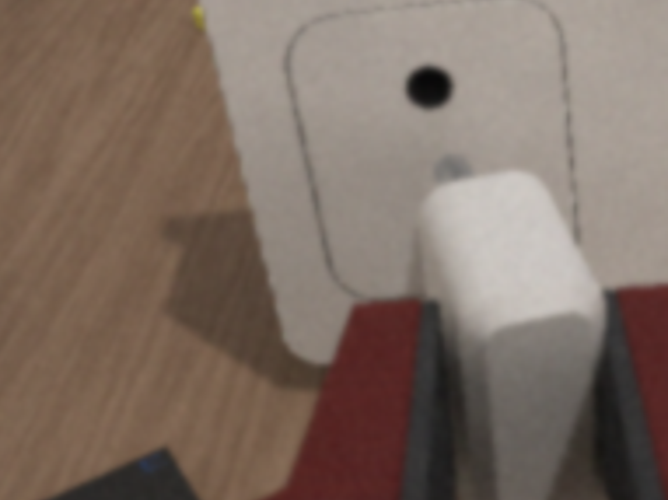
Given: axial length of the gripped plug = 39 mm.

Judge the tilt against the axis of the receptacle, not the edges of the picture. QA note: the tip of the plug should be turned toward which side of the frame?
Right

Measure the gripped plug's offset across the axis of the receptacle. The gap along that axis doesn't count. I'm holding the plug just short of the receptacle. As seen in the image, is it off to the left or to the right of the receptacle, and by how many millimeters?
To the right, 1.6 mm

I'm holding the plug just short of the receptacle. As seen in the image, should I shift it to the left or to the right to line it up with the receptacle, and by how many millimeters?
To the left, 1.6 mm

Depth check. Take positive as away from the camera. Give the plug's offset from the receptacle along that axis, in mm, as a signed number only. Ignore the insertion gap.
+8.7

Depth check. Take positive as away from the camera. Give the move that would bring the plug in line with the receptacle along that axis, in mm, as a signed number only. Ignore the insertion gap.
-8.7

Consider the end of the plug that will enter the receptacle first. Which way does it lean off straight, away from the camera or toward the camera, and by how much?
Toward the camera, 2°

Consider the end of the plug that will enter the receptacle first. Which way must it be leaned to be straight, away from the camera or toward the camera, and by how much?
Away from the camera, 2°
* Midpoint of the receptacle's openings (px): (439, 159)
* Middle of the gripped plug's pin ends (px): (457, 234)
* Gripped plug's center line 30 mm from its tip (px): (521, 397)
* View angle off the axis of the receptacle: 29°
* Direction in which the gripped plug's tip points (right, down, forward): [-0.25, -0.56, 0.79]
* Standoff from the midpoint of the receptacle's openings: 3.0 mm
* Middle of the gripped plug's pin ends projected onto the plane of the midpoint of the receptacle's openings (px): (456, 221)
